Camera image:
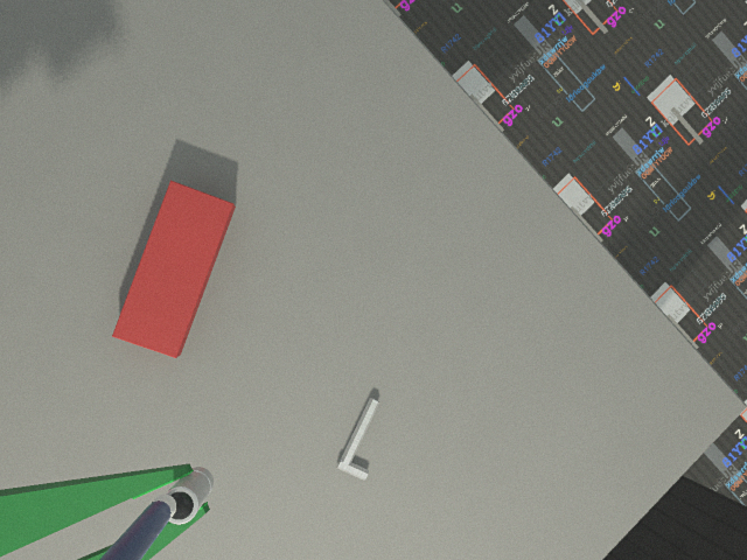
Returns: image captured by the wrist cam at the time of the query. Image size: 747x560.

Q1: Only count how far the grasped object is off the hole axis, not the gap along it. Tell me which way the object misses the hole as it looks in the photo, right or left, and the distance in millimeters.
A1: Left, 4.0 millimeters

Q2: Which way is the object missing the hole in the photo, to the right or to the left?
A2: It's missing it to the left.

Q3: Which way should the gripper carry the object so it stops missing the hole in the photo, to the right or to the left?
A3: It should carry it to the right.
